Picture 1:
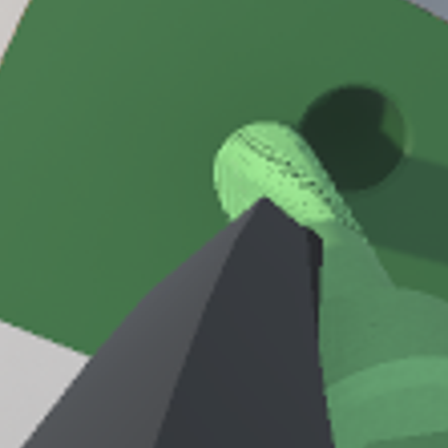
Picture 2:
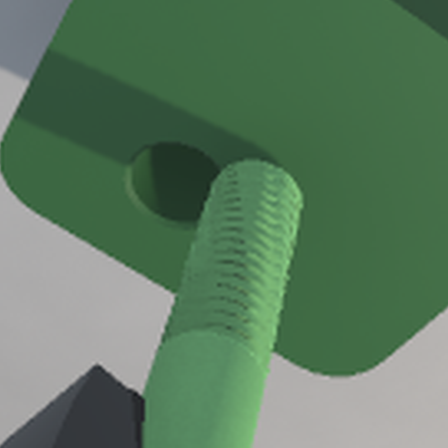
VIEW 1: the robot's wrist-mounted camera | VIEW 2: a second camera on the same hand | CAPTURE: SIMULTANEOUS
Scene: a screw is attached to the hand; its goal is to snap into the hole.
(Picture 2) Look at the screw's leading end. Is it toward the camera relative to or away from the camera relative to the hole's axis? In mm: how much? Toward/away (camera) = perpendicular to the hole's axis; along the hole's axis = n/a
6 mm toward

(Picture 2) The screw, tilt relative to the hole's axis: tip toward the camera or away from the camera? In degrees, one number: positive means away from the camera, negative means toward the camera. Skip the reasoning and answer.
+0.5

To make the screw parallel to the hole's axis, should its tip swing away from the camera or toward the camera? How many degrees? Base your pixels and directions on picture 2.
0.5° toward

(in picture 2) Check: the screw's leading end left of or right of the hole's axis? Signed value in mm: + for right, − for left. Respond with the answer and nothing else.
+14

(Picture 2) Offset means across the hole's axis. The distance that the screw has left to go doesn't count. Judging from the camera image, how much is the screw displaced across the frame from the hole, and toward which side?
14 mm toward the right
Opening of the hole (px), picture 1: [354, 141]
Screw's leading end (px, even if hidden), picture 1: [264, 169]
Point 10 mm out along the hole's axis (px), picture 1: [370, 160]
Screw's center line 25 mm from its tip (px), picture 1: [290, 229]
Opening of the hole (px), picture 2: [176, 186]
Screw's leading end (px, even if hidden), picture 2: [256, 196]
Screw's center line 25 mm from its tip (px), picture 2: [231, 292]
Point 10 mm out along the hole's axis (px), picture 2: [162, 220]
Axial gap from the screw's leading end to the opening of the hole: 3 mm
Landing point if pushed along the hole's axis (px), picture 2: [259, 187]
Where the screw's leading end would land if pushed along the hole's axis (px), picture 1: [261, 163]

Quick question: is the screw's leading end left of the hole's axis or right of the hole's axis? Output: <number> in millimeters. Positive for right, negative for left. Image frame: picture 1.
-15

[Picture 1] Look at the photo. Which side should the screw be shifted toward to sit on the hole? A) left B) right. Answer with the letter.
B
